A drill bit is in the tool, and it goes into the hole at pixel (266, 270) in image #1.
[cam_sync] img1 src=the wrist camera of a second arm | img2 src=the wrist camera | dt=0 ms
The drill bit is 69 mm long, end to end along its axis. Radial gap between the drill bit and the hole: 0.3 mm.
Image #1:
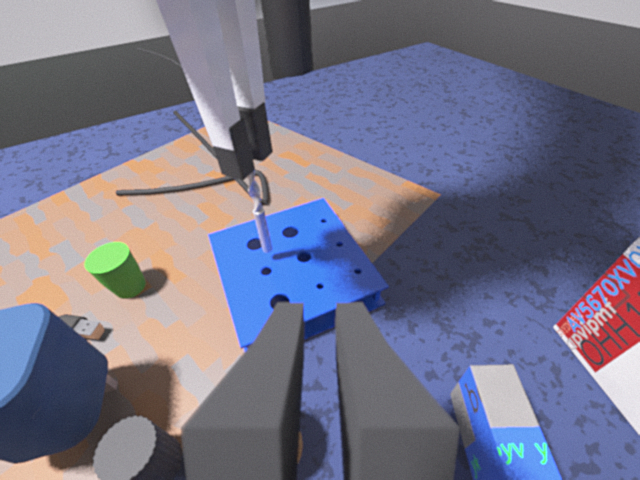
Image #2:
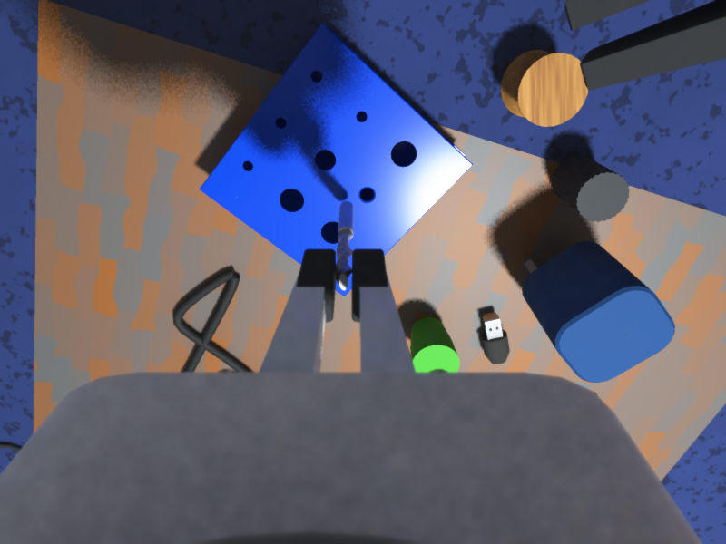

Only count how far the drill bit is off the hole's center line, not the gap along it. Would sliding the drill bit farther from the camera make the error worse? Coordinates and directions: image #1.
Yes
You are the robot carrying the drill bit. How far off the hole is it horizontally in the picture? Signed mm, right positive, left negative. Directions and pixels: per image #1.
+4 mm
